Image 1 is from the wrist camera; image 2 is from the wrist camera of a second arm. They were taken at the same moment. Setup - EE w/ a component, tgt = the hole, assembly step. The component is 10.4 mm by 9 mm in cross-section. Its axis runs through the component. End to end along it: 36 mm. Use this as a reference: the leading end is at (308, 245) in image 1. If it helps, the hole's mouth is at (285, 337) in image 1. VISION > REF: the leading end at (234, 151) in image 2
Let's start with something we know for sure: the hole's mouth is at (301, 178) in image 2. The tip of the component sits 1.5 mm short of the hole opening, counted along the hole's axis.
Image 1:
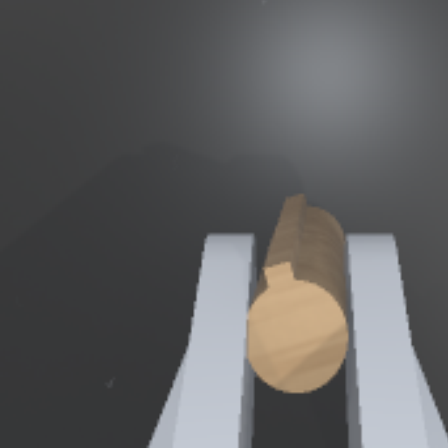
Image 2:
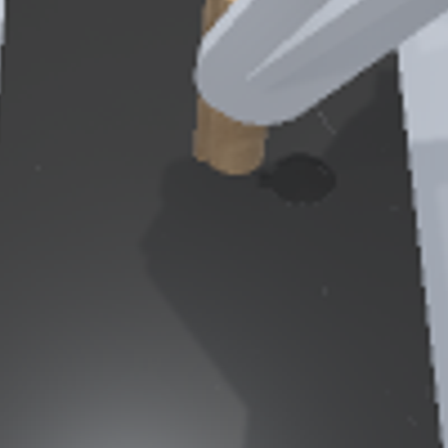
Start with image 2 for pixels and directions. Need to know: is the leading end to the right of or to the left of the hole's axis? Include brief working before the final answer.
Leading end at (234, 151), hole at (301, 178)
Gap along the axis ≈ 1.5 mm
Pushed straight in, it lands at (234, 157)
Its miss has a component of 68.5 px to the left
Scale that way ≈ 6.61 px/mm
Offset = 68.5 / 6.61 = 10.4 mm
=> Left
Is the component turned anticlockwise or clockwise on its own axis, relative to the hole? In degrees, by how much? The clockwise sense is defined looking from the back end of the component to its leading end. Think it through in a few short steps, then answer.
Across its leading end, its midline runs from (200, 154) to (268, 148)
Matched to the hole, that would run from (200, 150) to (268, 152)
So it's rolled about 9° anticlockwise
=> Anticlockwise, 9°
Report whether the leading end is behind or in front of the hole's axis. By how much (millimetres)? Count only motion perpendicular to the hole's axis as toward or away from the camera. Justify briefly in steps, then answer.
Image 2: leading end at (234, 151), hole at (301, 178)
Image 1: leading end at (308, 245), hole at (285, 337)
Let g be the gap along the axis, d the offset away from image 2's camera, and s the offset to the right in image 2
s ≈ -10.4 mm
In image 2 it looks 3.3 mm out along the axis: 0.66 g + 0.75 d + 0.02 s = 3.3
In image 1 it looks 1.6 mm across the axis (right is positive): 0.99 d + 0.17 s = 1.6
Solving: g = 1.4 mm, d = 3.4 mm
=> Behind, 3.4 mm
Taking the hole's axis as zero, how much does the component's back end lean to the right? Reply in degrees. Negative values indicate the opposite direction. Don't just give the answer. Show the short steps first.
Leading end at (234, 151)
10 mm back along its center line: (238, 108)
If it were straight, that would be at (235, 106)
The difference has a component of 2.9 px to the right
At about 6.76 px/mm, that's 2.9 / 6.76 = 0.4 mm
Its back end leans asin(0.4 / 10) = 2° that way, so its leading end points to the left
=> 2
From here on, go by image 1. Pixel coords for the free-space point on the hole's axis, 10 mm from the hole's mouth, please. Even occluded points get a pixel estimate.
(283, 360)
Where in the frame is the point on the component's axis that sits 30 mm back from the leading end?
(298, 315)
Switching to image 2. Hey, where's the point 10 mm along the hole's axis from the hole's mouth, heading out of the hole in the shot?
(304, 133)
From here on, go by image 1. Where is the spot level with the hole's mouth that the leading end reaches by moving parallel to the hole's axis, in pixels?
(308, 243)
